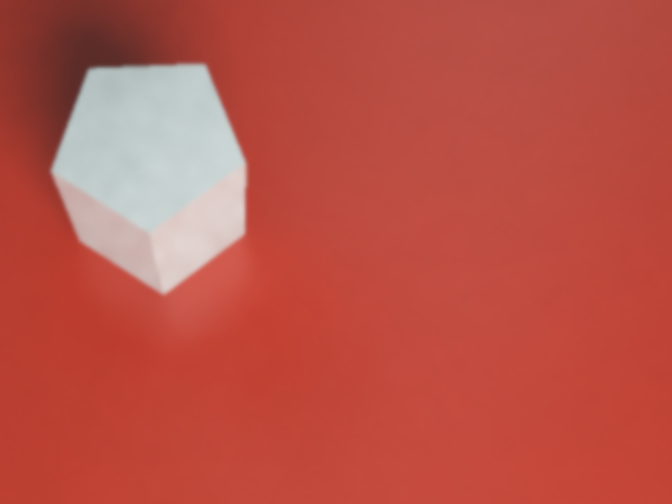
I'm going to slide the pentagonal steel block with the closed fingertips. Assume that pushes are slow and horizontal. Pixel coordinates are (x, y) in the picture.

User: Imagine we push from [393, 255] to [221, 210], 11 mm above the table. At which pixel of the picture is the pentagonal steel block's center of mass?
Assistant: [155, 178]

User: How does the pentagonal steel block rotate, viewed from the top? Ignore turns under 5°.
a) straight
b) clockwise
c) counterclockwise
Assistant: a
